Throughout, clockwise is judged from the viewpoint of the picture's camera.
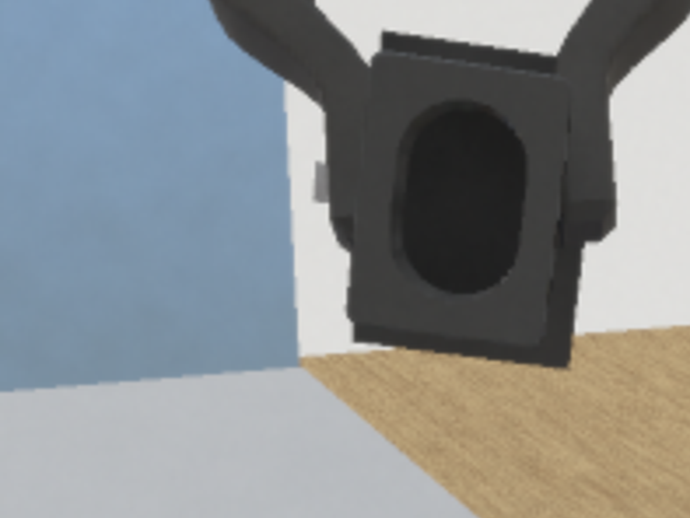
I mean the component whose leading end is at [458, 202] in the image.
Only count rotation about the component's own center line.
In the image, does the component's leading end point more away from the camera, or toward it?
toward

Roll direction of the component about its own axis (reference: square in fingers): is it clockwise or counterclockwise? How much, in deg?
clockwise, 11°

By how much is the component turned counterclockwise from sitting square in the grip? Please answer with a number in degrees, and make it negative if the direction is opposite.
-11
